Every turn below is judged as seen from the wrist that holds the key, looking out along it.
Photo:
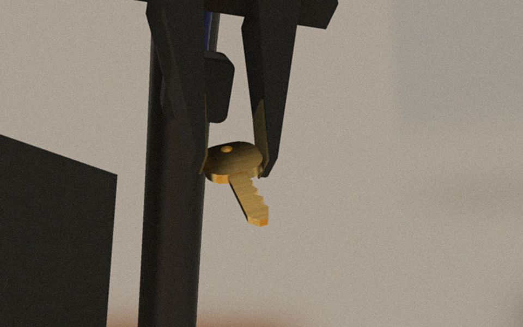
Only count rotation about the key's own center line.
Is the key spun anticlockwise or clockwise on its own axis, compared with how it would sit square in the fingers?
Clockwise
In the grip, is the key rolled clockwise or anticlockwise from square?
Clockwise
